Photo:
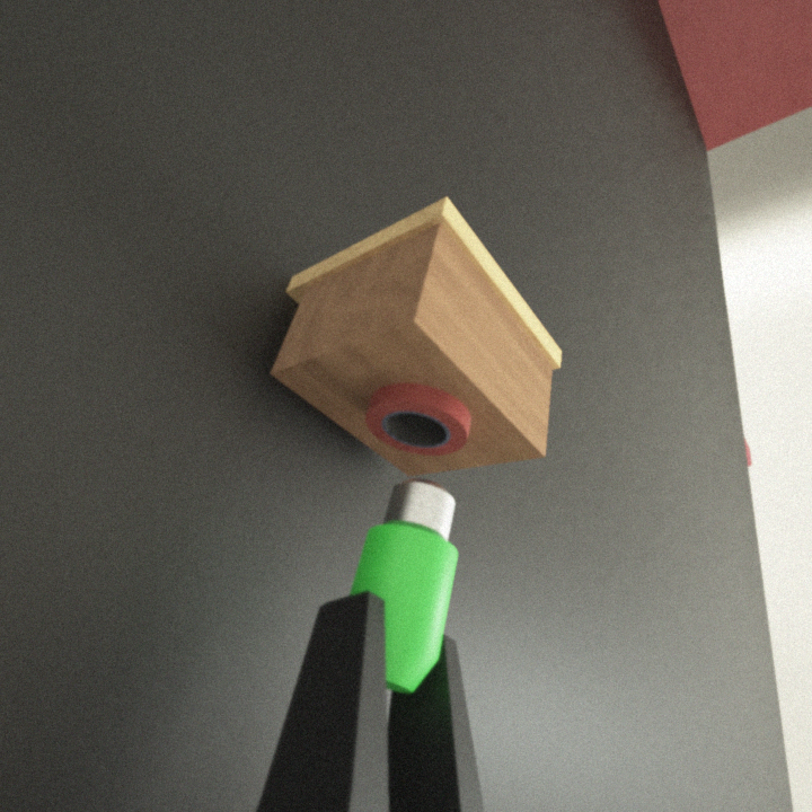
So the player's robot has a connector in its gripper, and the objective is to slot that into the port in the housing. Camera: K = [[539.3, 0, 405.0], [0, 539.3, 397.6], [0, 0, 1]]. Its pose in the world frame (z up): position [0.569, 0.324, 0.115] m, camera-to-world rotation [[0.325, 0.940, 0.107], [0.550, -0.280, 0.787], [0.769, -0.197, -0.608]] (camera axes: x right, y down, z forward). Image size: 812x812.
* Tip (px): (425, 489)
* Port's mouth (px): (415, 430)
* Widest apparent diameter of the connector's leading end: 44 px
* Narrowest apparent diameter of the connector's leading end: 19 px
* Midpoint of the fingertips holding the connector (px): (391, 620)
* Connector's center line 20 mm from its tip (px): (405, 570)
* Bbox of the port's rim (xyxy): [385, 413, 446, 445]
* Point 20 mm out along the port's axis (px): (398, 505)
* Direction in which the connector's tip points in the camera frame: [0.24, -0.80, 0.55]
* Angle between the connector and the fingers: 14°
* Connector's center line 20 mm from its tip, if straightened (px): (408, 572)
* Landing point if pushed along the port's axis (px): (435, 441)
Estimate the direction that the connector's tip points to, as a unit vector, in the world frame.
[-0.61, 0.79, 0.00]
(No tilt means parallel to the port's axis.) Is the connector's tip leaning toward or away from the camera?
It's leaning away from the camera.
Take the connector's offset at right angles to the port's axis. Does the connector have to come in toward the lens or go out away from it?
in
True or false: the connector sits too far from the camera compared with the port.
True
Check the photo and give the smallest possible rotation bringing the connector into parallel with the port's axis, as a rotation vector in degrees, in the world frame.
[0, 0, 3]
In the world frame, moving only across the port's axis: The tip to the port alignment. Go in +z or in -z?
-z
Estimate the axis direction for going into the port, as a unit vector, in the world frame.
[-0.65, 0.76, 0.00]
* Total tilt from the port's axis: 3°
